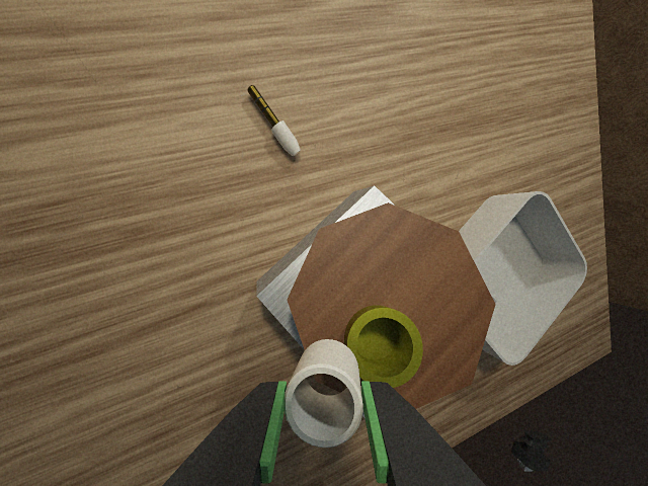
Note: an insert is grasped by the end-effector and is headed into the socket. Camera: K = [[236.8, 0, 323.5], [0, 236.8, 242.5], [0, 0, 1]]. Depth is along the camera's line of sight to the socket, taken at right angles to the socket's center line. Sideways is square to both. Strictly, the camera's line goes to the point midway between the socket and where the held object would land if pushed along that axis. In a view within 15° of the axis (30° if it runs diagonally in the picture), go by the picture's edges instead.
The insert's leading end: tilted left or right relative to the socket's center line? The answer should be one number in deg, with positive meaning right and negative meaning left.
7
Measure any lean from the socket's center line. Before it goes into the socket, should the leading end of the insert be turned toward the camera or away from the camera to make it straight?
away
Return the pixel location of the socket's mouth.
(384, 346)
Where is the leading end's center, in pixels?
(328, 370)
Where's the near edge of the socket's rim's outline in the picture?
(371, 320)
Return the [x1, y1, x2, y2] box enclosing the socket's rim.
[357, 317, 413, 377]
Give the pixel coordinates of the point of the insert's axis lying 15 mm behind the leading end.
(324, 392)
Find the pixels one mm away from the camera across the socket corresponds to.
2.5
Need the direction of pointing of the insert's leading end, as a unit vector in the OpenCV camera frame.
[0.09, 0.08, 0.99]
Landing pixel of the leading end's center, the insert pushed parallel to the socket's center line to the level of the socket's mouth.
(327, 361)
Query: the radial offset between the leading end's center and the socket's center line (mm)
25.0
